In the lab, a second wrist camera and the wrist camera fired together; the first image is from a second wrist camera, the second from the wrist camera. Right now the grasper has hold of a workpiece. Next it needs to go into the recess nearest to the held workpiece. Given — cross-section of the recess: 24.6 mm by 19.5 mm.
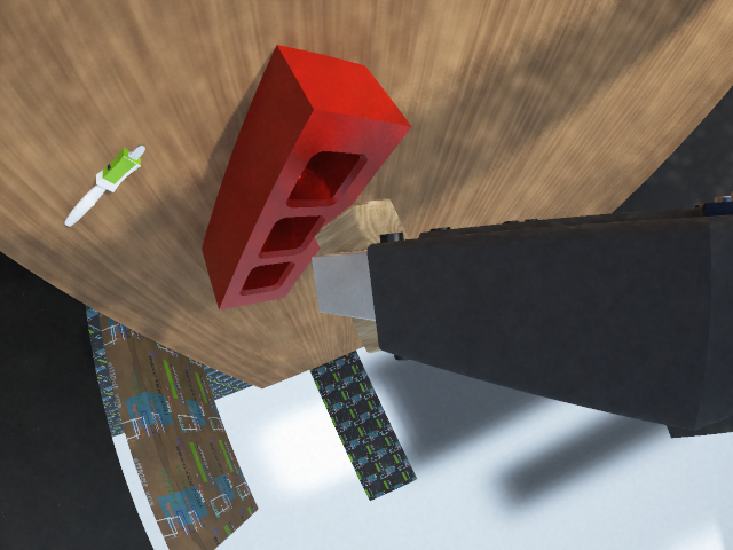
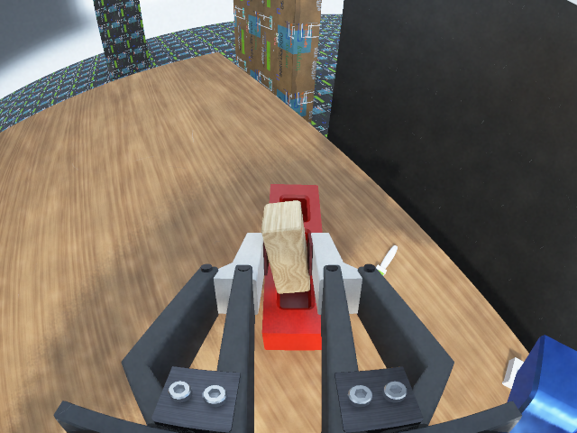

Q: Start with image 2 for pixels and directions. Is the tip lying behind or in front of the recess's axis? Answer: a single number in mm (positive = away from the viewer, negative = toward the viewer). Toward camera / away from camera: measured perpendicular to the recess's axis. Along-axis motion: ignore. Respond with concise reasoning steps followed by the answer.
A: Image 2: tip at (293, 277), recess at (295, 288)
Image 1: tip at (350, 215), recess at (326, 181)
Let g be the gap along the axis, d the offset away from image 2's camera, and s the offset to the right in image 2
s ≈ -2.0 mm
In image 2 it looks 6.3 mm out along the axis: 0.45 g + 0.89 d + 0.01 s = 6.3
In image 1 it looks 13.9 mm out along the axis: 0.82 g + 0.37 d - 0.43 s = 13.9
Solving: g = 16.5 mm, d = -1.2 mm
So: -1.2
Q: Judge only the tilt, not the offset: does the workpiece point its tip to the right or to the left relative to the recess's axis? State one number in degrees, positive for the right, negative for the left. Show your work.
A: Tip at (293, 277)
30 mm back along its center line: (285, 237)
If it were straight, that would be at (296, 247)
The difference has a component of 11.7 px to the left
At about 2.01 px/mm, that's 11.7 / 2.01 = 5.8 mm
Its rear end leans asin(5.8 / 30) = 11° that way, so its tip points to the right
So: 11
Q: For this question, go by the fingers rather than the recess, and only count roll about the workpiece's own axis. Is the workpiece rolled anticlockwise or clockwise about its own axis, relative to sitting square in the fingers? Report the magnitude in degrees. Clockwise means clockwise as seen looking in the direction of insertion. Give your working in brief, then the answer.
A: Across its tip, its midline runs from (278, 278) to (308, 276)
Square in the fingers, that would run from (278, 279) to (308, 276)
So it's rolled about 1° clockwise
So: 1 deg clockwise
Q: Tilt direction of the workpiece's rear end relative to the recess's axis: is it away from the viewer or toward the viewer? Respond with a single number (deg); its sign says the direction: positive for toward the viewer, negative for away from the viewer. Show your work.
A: Tip at (293, 277)
30 mm back along its center line: (285, 237)
If it were straight, that would be at (296, 247)
The difference has a component of 10.5 px away from the viewer
At about 1.63 px/mm, that's 10.5 / 1.63 = 6.4 mm
Its rear end leans asin(6.4 / 30) = 12° that way, so its tip points toward the viewer
So: -12
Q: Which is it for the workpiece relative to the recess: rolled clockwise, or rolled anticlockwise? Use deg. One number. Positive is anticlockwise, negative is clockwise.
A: 0
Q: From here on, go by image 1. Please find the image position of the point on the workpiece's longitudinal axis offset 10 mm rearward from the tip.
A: (363, 242)
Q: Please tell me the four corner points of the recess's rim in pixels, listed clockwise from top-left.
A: (317, 155), (364, 158), (333, 203), (289, 204)
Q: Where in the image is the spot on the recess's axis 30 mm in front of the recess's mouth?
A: (361, 251)
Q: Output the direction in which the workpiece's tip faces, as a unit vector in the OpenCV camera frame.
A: [-0.41, -0.91, 0.04]
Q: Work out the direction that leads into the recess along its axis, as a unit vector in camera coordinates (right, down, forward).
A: [-0.42, -0.85, 0.33]
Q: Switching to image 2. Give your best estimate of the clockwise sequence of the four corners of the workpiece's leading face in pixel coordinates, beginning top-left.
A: (279, 265), (307, 262), (309, 291), (278, 293)
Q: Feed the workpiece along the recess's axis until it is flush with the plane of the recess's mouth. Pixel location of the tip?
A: (292, 290)
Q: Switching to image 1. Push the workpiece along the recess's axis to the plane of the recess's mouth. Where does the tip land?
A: (332, 179)
